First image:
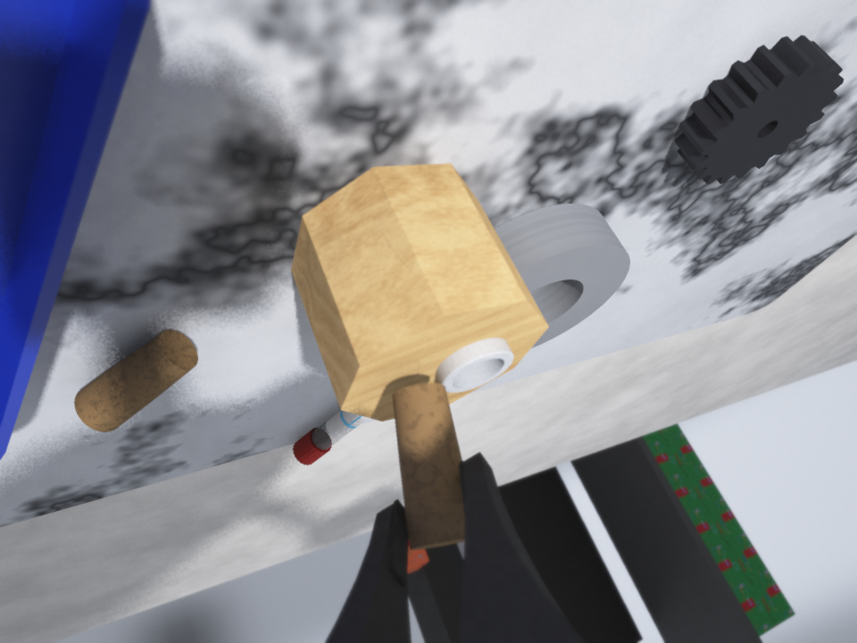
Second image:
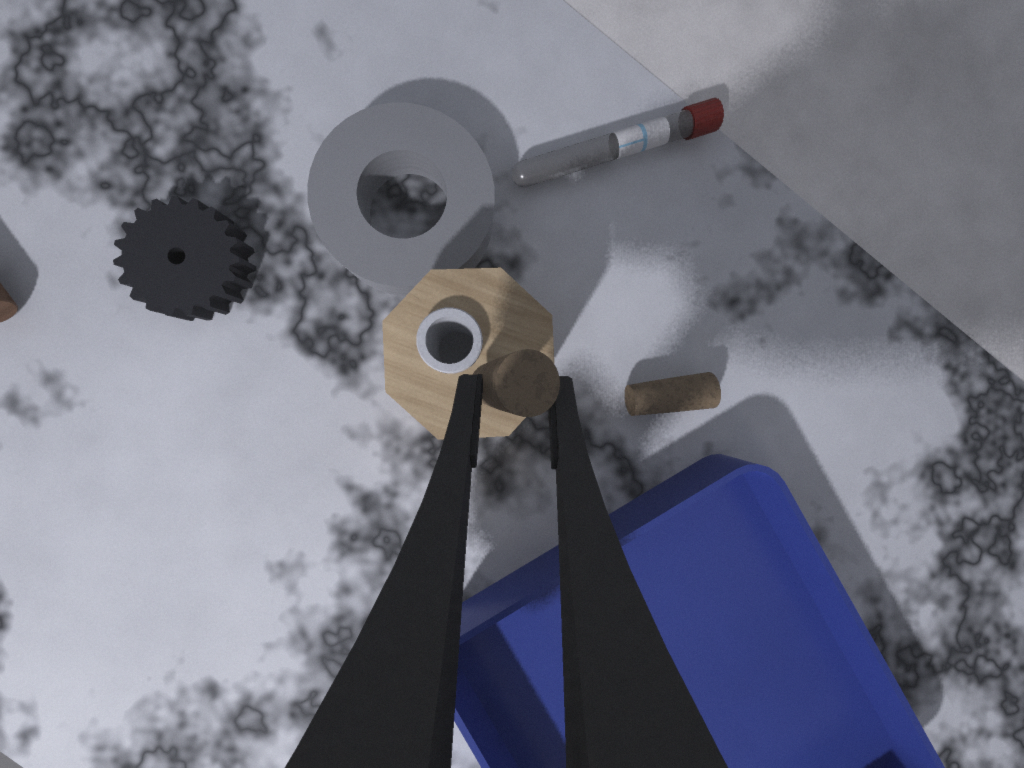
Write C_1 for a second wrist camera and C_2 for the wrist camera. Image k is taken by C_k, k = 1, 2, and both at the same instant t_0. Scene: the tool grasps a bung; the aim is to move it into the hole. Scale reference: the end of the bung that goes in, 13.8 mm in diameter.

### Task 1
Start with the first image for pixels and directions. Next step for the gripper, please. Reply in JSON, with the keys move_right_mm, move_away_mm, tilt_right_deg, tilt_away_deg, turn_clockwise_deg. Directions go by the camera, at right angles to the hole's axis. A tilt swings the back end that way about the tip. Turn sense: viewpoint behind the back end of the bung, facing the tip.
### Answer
{"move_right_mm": 14.8, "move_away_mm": 10.0, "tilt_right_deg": 13, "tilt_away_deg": -3, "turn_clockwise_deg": 0}
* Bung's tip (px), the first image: (418,392)
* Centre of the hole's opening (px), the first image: (478,373)
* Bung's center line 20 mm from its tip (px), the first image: (433,479)
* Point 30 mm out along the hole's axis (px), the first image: (533,487)
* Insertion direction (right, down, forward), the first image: [-0.38, -0.82, 0.43]
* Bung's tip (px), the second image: (491,384)
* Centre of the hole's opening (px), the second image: (449,340)
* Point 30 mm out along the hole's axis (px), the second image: (437,324)
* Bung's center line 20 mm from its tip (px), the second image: (510,383)
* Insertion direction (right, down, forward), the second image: [-0.06, 0.01, 1.00]
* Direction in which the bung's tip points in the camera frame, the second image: [-0.29, 0.01, 0.96]
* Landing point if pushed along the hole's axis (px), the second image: (491,384)
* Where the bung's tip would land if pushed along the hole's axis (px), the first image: (416,386)
